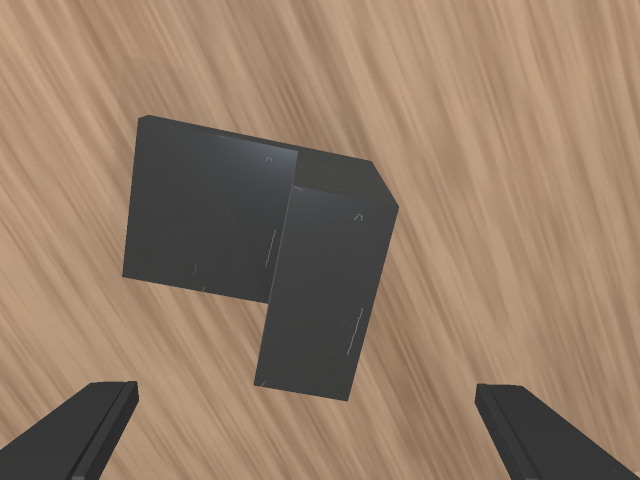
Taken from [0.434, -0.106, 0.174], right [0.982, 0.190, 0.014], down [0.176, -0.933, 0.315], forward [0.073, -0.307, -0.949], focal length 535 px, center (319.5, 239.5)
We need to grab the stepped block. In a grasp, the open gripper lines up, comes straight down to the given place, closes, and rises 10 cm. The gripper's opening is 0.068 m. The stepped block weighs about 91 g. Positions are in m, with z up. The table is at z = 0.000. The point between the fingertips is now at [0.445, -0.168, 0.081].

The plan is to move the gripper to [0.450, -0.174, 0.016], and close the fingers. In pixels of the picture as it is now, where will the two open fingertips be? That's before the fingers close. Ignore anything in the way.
[215, 290] and [427, 292]

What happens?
It's held firmly, and lifts cleanly.
